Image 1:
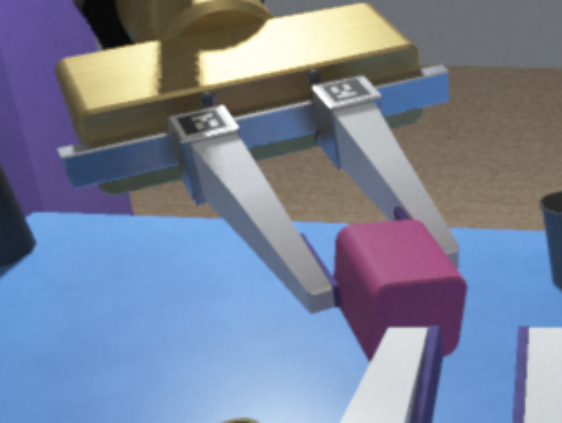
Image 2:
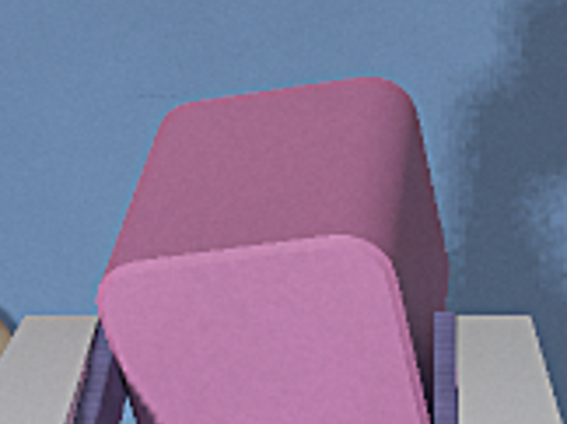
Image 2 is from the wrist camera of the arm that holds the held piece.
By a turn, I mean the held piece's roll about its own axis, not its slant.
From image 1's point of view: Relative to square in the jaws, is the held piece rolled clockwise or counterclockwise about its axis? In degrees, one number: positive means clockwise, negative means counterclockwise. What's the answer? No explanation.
11
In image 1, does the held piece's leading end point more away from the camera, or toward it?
toward
